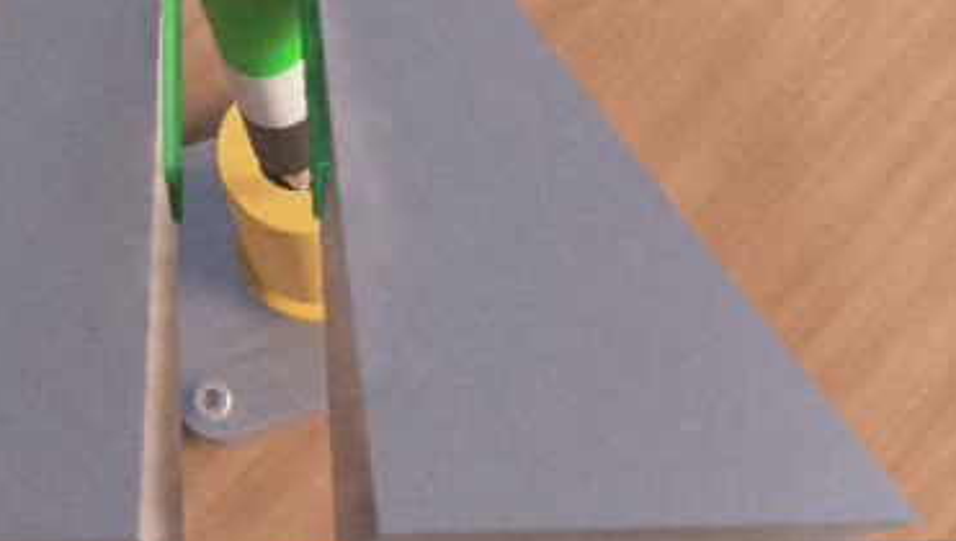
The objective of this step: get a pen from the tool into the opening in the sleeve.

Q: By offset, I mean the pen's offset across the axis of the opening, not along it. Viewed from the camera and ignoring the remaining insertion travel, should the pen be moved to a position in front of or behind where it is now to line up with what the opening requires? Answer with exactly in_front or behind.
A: behind
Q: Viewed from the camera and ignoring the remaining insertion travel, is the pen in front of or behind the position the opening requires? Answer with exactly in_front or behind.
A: in_front
